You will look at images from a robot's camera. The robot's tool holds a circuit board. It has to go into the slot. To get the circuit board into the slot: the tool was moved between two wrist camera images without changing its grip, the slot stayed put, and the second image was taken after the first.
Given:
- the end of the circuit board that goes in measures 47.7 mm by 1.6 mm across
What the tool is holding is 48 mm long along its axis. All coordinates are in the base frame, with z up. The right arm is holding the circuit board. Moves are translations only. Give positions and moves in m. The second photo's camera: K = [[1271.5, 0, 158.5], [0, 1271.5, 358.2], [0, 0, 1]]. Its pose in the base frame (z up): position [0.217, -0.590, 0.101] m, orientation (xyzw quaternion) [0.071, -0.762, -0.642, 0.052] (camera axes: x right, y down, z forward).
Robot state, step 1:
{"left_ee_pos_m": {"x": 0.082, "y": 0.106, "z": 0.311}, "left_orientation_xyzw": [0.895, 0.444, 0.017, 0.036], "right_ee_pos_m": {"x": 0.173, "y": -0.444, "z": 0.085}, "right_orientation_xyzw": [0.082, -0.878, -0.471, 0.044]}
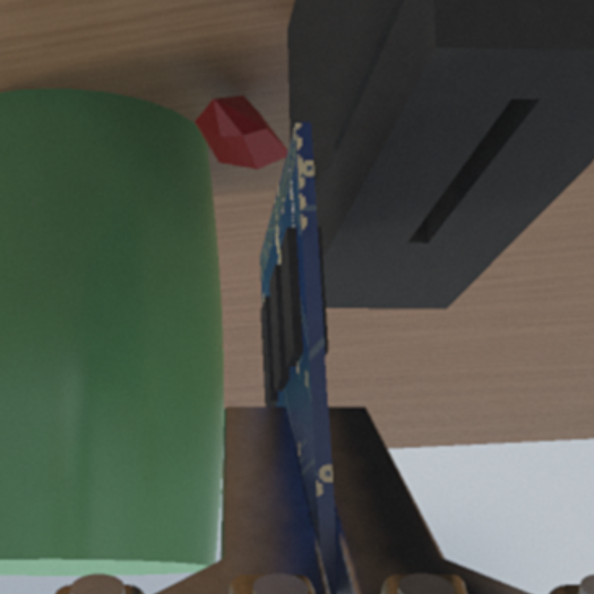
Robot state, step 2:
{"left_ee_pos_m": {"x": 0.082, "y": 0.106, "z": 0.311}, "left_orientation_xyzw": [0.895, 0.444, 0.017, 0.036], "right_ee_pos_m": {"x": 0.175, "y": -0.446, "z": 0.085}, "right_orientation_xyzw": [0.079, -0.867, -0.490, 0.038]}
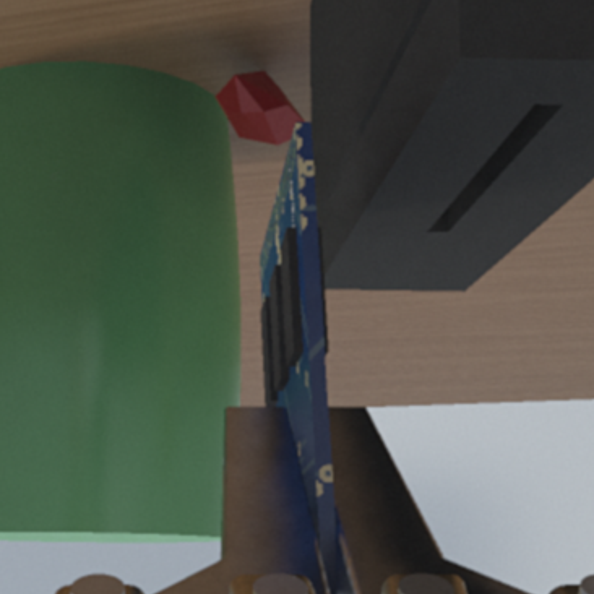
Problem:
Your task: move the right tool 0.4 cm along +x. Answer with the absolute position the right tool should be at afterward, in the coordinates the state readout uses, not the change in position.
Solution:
{"x": 0.179, "y": -0.446, "z": 0.085}
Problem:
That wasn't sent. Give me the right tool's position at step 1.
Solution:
{"x": 0.173, "y": -0.444, "z": 0.085}
